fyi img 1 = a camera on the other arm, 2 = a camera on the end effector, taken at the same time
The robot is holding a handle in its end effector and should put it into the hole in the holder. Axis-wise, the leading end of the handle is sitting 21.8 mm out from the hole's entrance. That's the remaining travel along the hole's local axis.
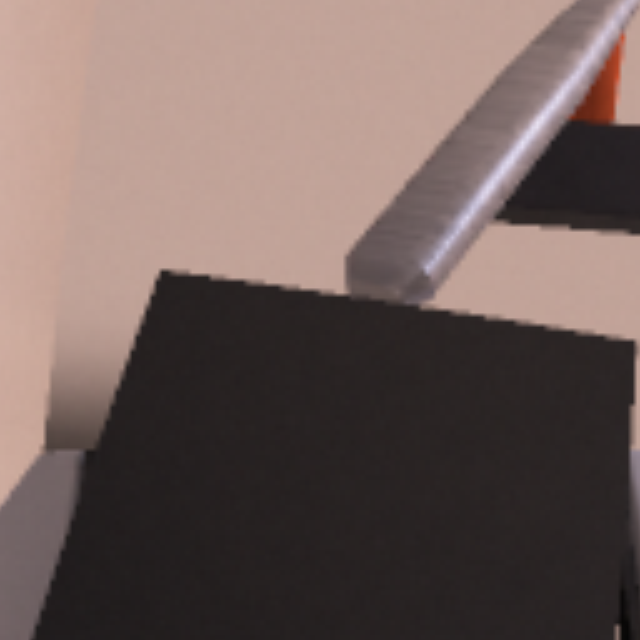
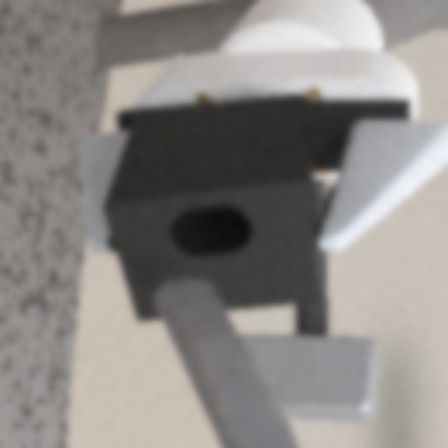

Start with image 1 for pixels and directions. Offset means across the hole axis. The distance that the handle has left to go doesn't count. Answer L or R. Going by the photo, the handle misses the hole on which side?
L
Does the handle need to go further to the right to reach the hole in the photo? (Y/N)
Y
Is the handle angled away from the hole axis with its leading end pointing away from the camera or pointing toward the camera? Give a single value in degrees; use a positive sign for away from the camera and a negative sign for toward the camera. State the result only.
2
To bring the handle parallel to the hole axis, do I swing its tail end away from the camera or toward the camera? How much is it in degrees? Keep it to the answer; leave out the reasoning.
away, 2°
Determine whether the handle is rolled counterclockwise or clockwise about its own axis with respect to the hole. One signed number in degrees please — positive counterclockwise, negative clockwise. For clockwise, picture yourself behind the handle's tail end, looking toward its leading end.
-18
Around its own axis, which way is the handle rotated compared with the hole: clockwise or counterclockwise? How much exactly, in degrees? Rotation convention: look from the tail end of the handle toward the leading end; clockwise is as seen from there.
clockwise, 18°
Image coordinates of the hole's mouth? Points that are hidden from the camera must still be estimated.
[387, 443]
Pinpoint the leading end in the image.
[372, 296]
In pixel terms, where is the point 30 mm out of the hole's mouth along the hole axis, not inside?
[424, 256]
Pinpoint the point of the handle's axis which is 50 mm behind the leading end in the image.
[540, 87]
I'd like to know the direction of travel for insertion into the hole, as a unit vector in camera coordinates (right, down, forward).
[-0.19, 0.83, -0.52]
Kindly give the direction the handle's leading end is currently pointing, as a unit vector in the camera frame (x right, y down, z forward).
[-0.53, 0.72, -0.45]
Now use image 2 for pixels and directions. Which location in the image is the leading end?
[179, 287]
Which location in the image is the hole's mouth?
[210, 231]
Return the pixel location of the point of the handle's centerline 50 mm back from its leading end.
[253, 430]
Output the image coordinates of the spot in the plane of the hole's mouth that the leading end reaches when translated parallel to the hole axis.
[188, 234]
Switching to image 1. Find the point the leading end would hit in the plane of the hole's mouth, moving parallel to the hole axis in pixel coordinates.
[341, 436]
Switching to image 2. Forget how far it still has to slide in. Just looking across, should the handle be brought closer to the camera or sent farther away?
closer
